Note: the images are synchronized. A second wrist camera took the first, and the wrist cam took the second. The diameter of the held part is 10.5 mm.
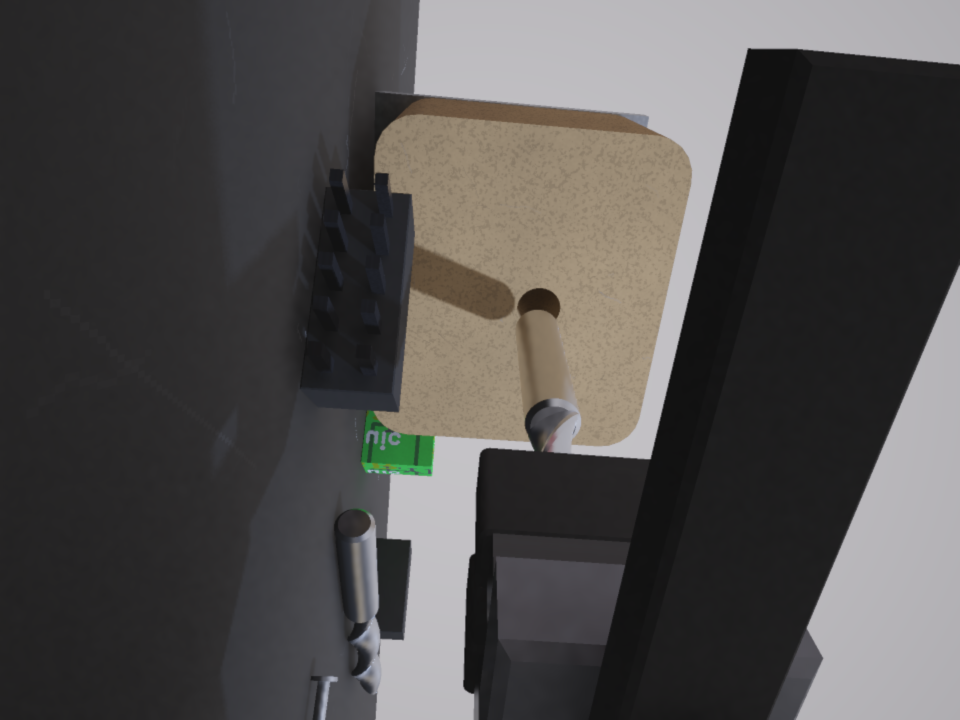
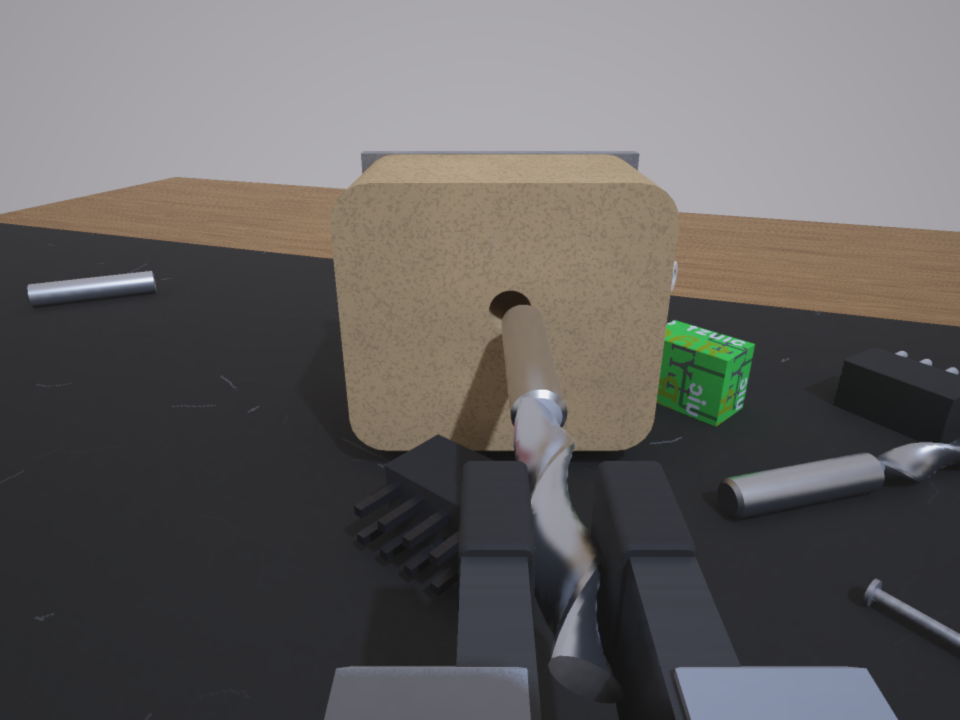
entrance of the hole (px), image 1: [538, 308]
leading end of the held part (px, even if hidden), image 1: [536, 328]
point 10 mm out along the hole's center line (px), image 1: [542, 323]
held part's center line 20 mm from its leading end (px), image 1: [542, 365]
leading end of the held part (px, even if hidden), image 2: [522, 323]
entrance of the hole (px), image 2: [510, 311]
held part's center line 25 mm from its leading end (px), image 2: [530, 369]
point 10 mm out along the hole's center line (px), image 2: [512, 325]
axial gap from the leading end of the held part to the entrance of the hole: 6.4 mm
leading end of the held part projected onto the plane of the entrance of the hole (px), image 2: [521, 313]
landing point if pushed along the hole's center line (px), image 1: [534, 318]
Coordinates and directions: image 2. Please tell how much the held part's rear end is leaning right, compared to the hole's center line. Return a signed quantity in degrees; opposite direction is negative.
+1
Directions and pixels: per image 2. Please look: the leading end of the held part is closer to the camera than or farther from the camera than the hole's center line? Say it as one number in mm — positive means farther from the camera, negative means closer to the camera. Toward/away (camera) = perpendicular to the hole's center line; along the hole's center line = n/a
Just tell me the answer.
+1.2
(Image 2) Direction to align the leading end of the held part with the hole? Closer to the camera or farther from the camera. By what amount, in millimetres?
1.2 mm closer
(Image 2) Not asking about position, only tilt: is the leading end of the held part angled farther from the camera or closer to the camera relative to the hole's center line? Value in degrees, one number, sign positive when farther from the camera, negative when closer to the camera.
-1
